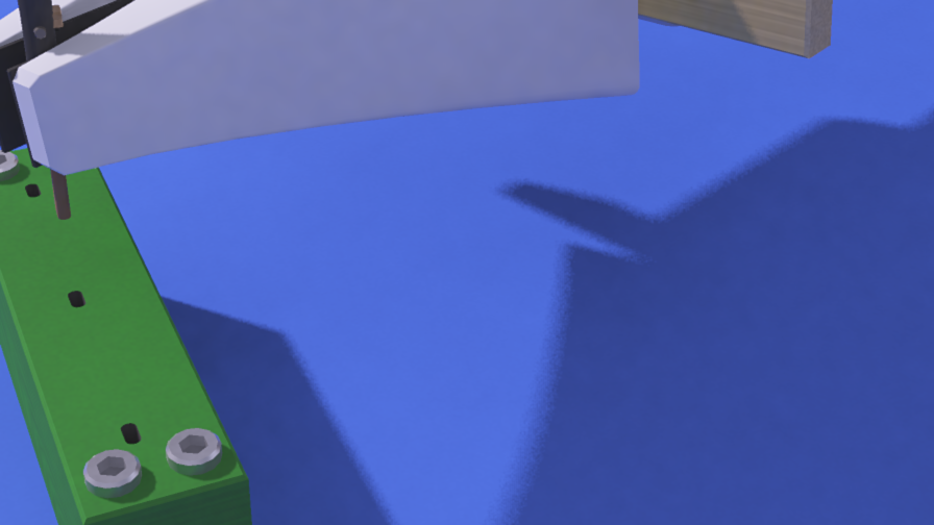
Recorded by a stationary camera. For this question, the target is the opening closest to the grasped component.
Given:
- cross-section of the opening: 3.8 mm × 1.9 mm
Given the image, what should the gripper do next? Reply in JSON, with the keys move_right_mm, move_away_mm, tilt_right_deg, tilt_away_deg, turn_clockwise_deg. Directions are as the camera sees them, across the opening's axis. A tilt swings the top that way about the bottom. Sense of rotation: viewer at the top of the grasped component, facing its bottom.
{"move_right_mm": 0.0, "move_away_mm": 0.0, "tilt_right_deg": -1, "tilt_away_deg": 0, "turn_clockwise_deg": -5}
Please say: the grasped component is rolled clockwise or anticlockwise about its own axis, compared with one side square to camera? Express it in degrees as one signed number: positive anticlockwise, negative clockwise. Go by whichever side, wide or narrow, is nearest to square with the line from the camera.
3
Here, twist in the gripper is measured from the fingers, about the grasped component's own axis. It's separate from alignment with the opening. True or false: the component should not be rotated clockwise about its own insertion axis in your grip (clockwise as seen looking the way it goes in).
True
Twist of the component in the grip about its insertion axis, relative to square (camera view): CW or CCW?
CW
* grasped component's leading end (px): [63, 212]
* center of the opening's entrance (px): [76, 299]
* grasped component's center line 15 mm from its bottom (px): [49, 107]
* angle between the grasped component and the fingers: 88°
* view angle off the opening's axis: 54°
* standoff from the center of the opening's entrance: 13.6 mm
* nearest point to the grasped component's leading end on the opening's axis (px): [63, 212]
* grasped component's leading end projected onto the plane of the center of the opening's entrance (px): [76, 299]
